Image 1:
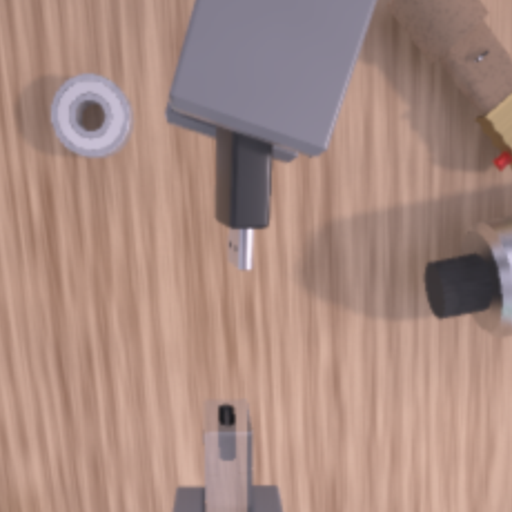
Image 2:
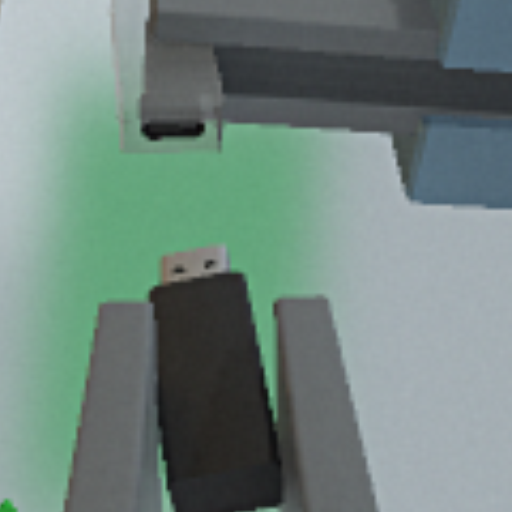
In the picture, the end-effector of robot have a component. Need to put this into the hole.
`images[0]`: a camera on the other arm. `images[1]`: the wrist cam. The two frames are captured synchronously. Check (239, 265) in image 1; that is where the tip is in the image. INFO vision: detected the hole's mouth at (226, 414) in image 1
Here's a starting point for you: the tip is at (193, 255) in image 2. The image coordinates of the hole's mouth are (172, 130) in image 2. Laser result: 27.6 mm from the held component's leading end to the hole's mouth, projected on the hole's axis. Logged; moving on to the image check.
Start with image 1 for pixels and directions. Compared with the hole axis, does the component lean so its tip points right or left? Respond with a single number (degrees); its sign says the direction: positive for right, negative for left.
-1.7
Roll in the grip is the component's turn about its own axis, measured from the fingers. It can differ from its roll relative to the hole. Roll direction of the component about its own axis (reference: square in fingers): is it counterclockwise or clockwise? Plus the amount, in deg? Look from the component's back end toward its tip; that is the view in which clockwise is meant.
7.6° counterclockwise
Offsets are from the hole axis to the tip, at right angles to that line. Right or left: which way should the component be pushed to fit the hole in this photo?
It should be pushed to the left.
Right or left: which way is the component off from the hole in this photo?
It's off to the right.
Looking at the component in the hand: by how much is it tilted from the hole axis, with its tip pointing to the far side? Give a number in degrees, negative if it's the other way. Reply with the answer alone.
-0.5
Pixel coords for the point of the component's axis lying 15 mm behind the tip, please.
(242, 174)
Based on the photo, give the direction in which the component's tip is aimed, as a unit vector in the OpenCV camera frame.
[-0.02, 0.95, 0.31]
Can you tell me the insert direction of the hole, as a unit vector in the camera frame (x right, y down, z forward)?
[0.01, 0.95, 0.32]
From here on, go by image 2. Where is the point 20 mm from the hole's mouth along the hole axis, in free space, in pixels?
(187, 227)
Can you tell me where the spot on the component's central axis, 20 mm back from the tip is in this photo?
(212, 386)
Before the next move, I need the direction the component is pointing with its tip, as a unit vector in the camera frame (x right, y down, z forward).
[-0.11, -0.49, 0.87]
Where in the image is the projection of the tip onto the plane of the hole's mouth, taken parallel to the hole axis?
(172, 116)
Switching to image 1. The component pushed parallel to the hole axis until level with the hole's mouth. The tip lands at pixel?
(239, 414)
